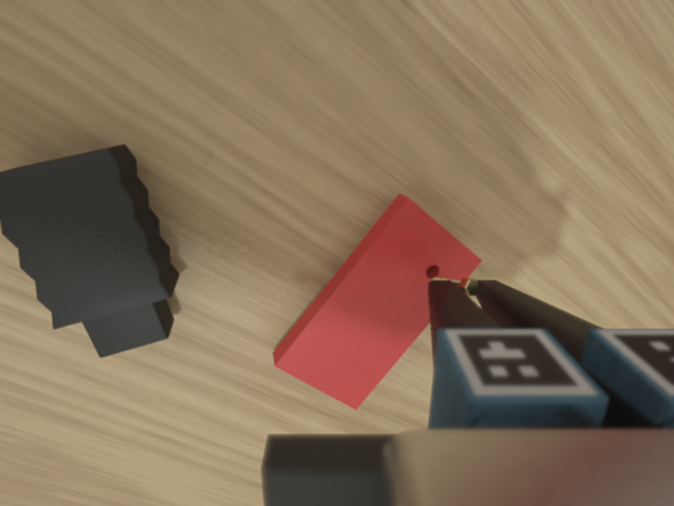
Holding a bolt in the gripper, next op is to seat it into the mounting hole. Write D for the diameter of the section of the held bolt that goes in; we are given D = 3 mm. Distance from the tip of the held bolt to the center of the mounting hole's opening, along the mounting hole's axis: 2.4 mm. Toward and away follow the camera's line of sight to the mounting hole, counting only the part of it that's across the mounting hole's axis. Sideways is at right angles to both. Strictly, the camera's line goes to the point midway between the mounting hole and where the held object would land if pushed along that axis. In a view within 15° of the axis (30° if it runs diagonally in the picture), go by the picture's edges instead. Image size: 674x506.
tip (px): (434, 281)
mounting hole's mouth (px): (433, 272)
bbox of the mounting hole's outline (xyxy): [426, 265, 439, 279]
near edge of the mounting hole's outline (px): (428, 268)
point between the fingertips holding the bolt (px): (462, 285)
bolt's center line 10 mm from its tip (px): (456, 285)
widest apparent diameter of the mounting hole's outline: 14 px
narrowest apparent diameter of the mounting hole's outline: 12 px
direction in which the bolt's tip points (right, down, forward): [-0.41, -0.03, 0.91]
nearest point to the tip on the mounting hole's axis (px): (436, 275)
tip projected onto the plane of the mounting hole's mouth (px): (431, 279)
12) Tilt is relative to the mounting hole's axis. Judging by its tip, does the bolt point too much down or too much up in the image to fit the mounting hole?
down
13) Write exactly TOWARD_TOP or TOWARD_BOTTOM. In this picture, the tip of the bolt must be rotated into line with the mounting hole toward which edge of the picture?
TOWARD_TOP
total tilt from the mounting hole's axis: 20 degrees
